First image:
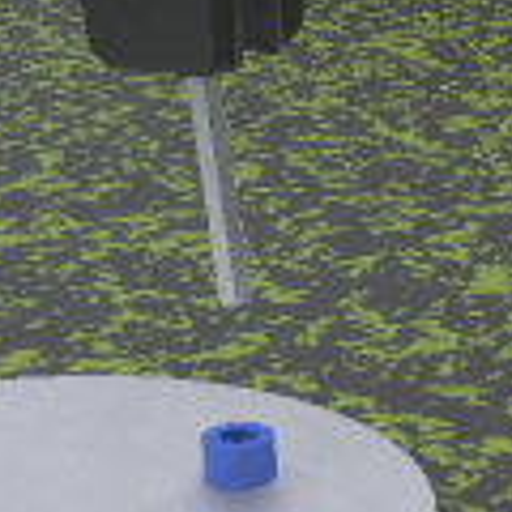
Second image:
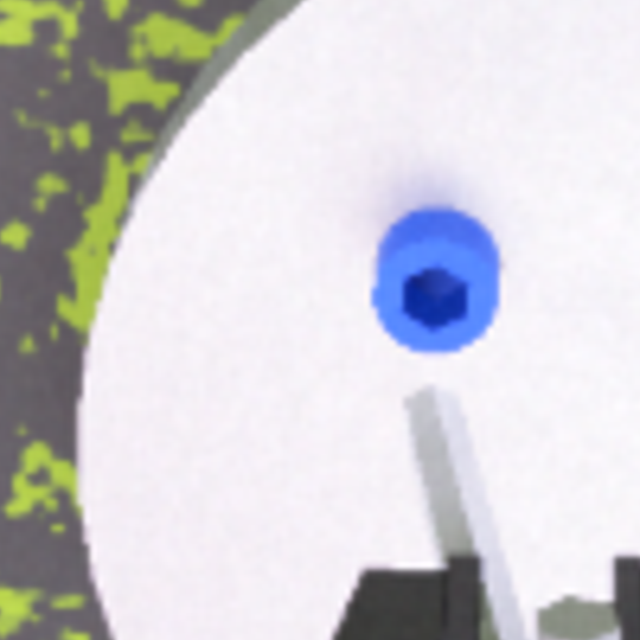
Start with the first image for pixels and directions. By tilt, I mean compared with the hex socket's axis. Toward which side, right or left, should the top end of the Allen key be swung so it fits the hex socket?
right
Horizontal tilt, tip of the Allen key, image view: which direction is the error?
Right
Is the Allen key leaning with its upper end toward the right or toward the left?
Its upper end is leaning toward the left.
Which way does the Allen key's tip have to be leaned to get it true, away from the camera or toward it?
Toward
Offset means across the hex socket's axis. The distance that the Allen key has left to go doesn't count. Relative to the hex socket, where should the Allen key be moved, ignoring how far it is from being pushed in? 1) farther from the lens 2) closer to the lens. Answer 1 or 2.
1
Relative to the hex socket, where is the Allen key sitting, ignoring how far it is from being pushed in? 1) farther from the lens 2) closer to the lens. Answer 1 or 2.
2
